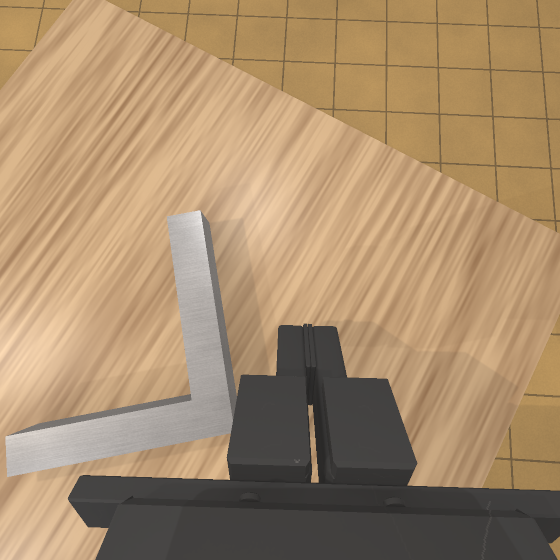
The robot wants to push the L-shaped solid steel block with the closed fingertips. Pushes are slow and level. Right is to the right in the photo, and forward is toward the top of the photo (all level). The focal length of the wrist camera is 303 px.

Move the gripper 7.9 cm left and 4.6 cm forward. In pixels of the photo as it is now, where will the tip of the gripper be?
(132, 241)

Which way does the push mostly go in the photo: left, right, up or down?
left

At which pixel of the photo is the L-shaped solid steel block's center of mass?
(164, 367)

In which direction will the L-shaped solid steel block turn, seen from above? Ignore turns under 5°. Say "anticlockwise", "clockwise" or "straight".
anticlockwise
